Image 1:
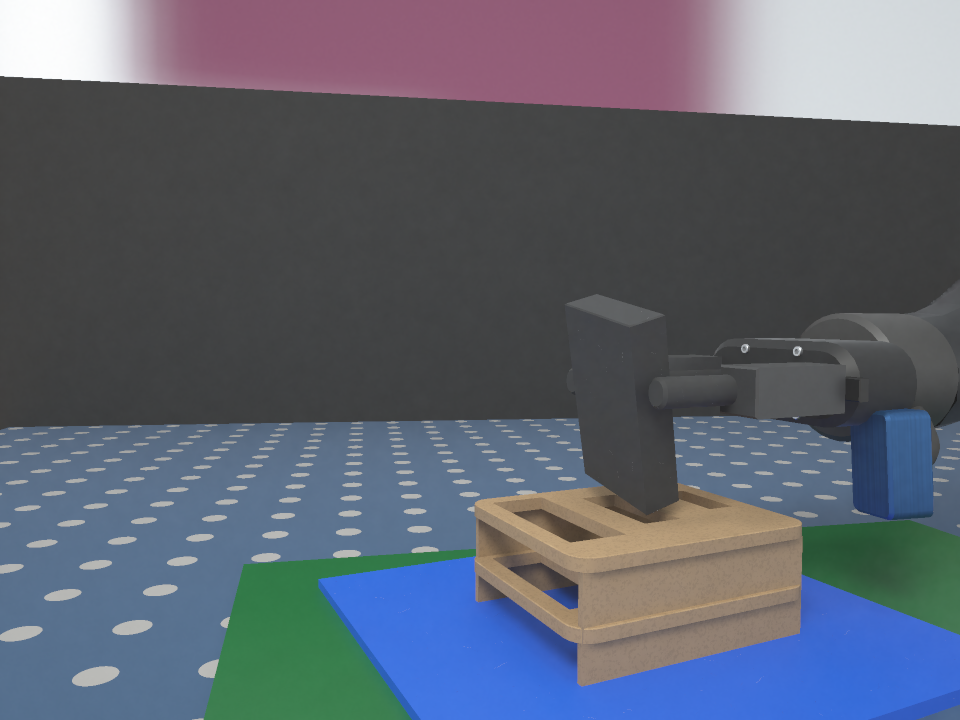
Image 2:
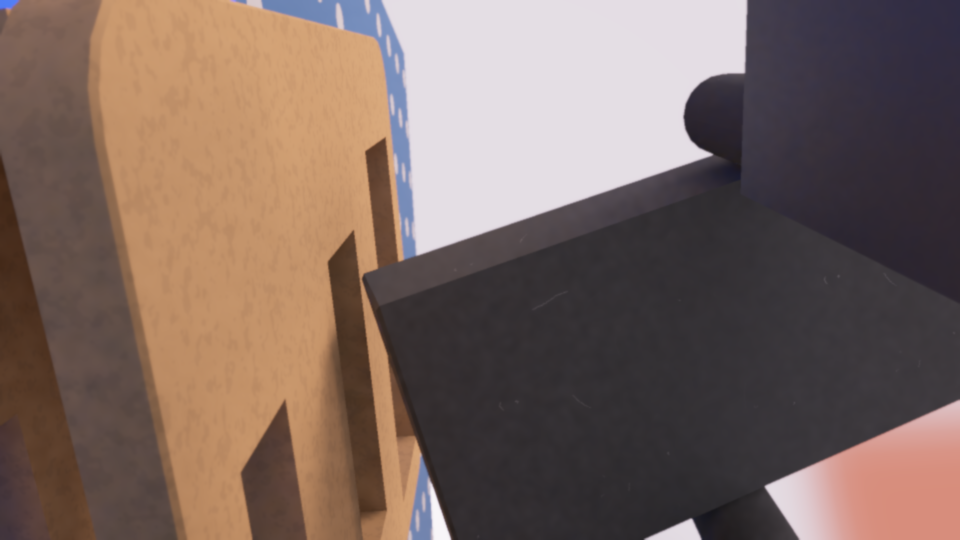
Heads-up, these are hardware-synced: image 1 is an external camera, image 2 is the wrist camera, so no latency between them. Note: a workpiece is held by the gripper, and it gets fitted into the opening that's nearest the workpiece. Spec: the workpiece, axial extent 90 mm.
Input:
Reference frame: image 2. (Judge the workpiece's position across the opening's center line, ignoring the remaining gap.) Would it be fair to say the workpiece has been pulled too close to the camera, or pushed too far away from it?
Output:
pulled
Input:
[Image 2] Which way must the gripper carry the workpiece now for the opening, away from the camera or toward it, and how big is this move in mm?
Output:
Away from the camera, 1.4 mm.
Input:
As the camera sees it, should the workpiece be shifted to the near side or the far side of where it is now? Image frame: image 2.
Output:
the far side
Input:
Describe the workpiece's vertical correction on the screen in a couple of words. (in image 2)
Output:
Move it up
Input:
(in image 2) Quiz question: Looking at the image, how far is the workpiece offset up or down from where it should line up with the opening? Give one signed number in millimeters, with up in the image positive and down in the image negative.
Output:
-5.8 mm
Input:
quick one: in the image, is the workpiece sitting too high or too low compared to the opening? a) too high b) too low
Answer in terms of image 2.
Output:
b
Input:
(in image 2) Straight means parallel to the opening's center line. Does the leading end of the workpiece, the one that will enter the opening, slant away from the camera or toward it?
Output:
toward
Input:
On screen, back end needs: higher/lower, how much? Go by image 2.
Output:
Lower, 17.6°
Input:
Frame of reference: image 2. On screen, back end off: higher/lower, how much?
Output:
Higher, 17.6°
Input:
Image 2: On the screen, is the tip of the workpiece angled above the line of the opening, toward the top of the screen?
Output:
No
